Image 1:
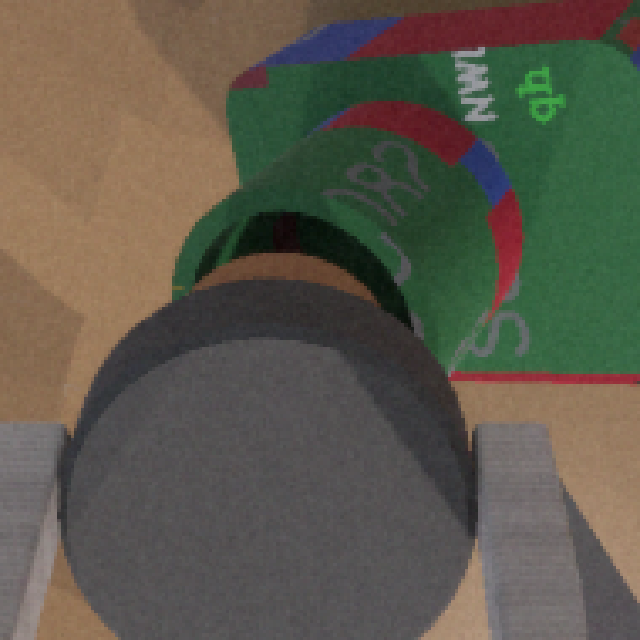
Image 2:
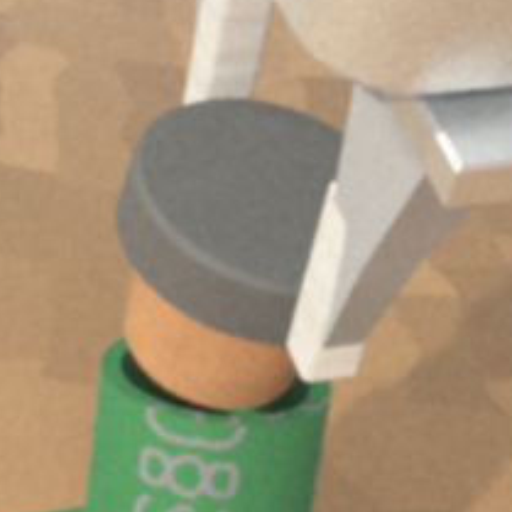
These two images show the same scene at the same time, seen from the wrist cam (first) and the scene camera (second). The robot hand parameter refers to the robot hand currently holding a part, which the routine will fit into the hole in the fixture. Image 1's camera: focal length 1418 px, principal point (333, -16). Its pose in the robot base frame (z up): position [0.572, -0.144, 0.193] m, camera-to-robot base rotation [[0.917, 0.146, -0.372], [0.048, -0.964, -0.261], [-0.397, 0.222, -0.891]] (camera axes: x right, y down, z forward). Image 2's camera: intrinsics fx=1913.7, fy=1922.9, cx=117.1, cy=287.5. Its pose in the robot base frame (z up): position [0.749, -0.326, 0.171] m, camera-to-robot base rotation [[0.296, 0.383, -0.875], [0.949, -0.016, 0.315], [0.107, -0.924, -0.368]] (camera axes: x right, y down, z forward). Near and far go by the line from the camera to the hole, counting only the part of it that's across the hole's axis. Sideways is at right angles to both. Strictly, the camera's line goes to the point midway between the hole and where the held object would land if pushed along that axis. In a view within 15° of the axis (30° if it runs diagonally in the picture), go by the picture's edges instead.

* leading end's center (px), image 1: (279, 359)
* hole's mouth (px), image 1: (299, 326)
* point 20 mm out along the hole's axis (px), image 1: (218, 411)
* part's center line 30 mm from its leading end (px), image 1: (267, 520)
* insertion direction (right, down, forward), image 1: [0.40, -0.22, 0.89]
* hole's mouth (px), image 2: (216, 373)
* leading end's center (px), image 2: (211, 340)
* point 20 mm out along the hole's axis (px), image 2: (234, 245)
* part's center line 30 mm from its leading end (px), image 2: (273, 188)
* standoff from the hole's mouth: 5 mm
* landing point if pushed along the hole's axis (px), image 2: (207, 374)
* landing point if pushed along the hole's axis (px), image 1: (299, 338)
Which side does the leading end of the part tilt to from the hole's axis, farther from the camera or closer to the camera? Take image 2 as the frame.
farther
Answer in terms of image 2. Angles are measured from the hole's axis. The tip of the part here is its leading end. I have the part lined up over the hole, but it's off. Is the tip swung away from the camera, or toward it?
Away from the camera.
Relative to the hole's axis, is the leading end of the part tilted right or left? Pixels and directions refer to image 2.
left
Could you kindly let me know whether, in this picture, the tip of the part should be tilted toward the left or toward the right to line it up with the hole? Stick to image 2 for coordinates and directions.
The tip should be tilted toward the right.
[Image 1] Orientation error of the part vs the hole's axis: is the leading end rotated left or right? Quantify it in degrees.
left, 18°
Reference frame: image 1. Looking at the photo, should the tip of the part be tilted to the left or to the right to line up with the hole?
To the right.
